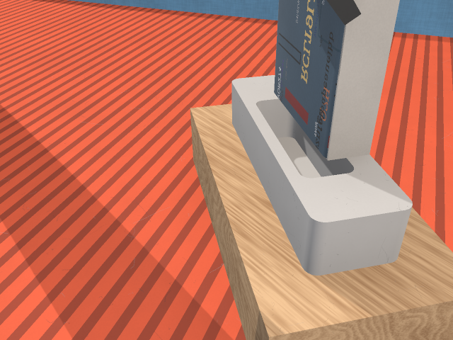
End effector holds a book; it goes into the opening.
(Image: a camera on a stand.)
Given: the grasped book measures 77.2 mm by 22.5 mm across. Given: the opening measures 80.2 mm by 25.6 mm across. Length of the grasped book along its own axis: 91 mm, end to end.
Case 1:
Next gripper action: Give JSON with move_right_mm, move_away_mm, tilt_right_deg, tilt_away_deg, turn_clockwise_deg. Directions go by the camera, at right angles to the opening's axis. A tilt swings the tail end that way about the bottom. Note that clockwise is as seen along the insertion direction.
{"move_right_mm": -7.8, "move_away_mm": -10.8, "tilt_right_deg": 0, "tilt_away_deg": 0, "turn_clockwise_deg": 1}
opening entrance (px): [299, 131]
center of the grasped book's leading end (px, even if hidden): [315, 119]
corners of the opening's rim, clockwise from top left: [254, 101], [296, 96], [357, 171], [303, 179]
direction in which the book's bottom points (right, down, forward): [0.01, 0.83, 0.56]
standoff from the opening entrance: 2.5 mm
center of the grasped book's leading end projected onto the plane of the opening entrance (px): [315, 123]
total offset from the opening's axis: 13.3 mm
